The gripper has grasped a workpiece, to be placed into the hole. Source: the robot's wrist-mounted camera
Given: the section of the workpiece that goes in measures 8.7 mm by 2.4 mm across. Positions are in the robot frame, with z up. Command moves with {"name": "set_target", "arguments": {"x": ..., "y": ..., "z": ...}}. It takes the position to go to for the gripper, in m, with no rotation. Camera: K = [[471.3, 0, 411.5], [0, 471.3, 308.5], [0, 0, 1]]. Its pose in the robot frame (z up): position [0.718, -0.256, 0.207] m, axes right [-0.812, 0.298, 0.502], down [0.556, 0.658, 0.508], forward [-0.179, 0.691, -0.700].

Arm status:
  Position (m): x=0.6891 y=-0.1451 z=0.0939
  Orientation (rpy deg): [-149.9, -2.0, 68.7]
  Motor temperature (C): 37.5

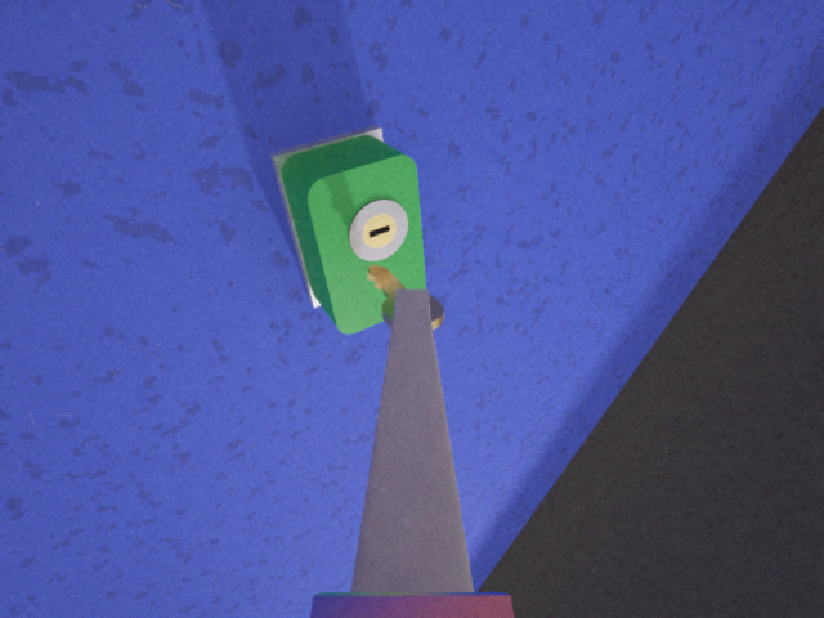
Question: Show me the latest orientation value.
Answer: [-149.9, -2.0, 68.7]
